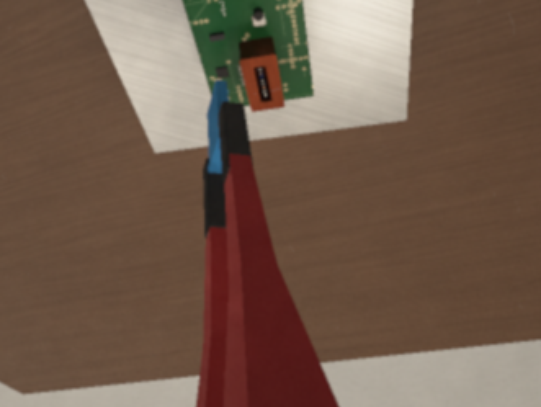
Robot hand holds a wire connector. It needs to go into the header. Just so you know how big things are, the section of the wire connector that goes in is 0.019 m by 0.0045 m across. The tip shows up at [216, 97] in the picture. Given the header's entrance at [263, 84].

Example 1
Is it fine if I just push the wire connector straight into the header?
Not yet. Swing the wire connector's rear end 4 degrees left, pivoting on its tip. Twist it 24 degrees counterclockwise, as seen from its rear end. Shift the wire connector 19.3 mm right and 1.5 mm to the near side. Then guide it straight in.
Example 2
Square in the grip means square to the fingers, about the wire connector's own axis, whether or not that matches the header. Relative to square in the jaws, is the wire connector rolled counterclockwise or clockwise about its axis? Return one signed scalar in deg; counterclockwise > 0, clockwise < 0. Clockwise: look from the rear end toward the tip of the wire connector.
0
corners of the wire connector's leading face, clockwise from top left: [215, 79], [226, 80], [217, 115], [206, 114]
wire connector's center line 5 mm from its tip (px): [217, 106]
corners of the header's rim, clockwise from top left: [253, 67], [265, 65], [272, 101], [260, 102]
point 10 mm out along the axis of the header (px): [264, 101]
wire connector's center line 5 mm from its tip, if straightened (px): [216, 106]
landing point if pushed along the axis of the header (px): [216, 89]
